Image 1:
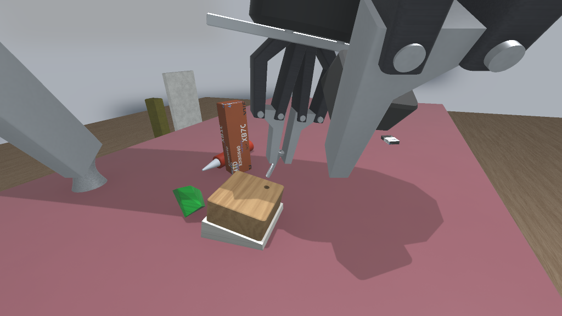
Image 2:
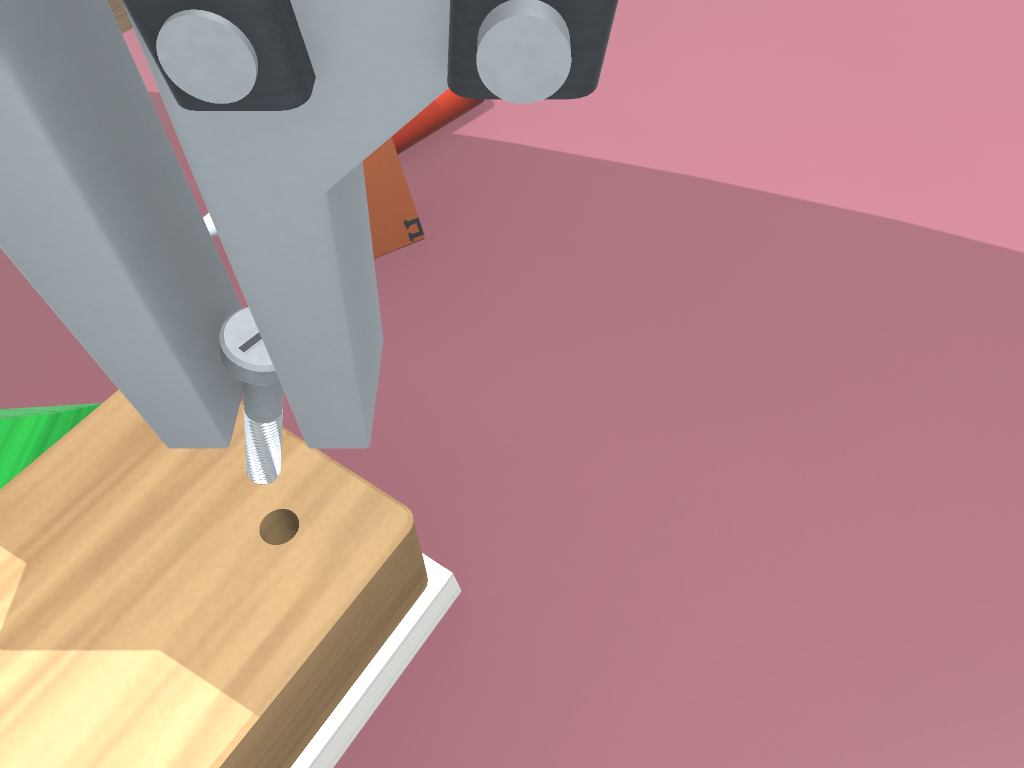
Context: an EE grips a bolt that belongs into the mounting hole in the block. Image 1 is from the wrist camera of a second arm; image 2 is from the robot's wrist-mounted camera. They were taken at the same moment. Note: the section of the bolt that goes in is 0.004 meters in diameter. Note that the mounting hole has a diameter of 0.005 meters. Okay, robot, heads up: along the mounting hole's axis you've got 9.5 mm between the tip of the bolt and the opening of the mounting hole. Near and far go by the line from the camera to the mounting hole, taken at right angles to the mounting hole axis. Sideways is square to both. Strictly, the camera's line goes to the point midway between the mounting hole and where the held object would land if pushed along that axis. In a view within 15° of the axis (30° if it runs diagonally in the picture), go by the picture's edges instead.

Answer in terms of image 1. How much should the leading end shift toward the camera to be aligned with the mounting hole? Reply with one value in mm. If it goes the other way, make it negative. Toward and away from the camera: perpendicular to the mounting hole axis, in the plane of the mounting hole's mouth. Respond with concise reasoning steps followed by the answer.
Image 1: leading end at (267, 176), mounting hole at (266, 187)
Image 2: leading end at (263, 470), mounting hole at (279, 526)
Let g be the gap along the axis, d the offset away from image 1's camera, and s the offset to the right in image 1
s ≈ -0.9 mm
In image 1 it looks 9.3 mm out along the axis: 0.82 g + 0.58 d = 9.3
In image 2 it looks 1.6 mm across the axis (right is positive): 0.82 d + 0.57 s = 1.6
Solving: g = 9.5 mm, d = 2.6 mm
Answer: 2.6
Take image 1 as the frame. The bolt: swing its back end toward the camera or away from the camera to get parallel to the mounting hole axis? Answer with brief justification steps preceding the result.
If it were straight, the bolt would be seen about 58° from end-on
It's seen about 63° from end-on
Its back end leans 63 - 58 = 5° away from the camera, so its leading end points toward the camera
Answer: Toward
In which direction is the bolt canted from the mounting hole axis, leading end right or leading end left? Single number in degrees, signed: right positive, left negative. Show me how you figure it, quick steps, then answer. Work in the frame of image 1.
Leading end at (267, 176)
20 mm back along its center line: (277, 157)
If it were straight, that would be at (271, 156)
The difference has a component of 6.0 px right
At about 1.19 px/mm, that's 6.0 / 1.19 = 5.0 mm
Its back end leans asin(5.0 / 20) = 14° that way, so its leading end points left
Answer: -14
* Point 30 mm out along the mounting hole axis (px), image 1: (272, 157)
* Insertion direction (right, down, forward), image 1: [-0.18, 0.87, 0.46]
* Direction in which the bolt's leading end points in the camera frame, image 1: [-0.43, 0.83, 0.37]
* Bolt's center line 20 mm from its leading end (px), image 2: (263, 377)
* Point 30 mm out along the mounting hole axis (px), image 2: (200, 391)
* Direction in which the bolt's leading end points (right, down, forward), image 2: [-0.26, 0.55, 0.79]
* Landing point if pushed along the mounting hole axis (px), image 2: (283, 506)
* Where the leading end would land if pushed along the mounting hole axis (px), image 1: (265, 185)
